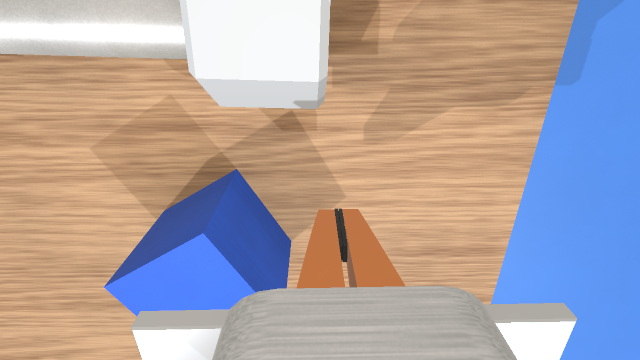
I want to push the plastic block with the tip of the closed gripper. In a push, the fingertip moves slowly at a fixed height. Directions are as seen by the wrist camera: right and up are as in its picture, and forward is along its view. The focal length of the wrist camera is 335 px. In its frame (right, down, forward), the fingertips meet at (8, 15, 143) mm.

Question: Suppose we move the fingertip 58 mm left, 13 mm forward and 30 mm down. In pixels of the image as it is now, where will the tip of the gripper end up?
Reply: (210, 277)

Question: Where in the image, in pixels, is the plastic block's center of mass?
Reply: (215, 259)

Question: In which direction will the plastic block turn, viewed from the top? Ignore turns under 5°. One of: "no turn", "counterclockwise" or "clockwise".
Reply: no turn
